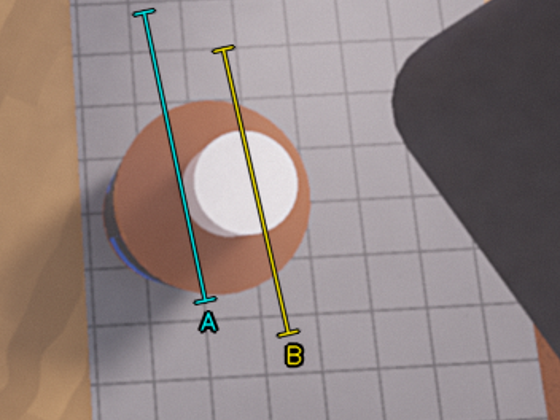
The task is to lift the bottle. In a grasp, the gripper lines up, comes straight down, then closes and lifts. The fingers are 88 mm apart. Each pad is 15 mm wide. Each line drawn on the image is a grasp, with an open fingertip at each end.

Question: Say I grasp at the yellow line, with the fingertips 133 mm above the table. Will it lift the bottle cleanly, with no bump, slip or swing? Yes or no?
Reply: Yes
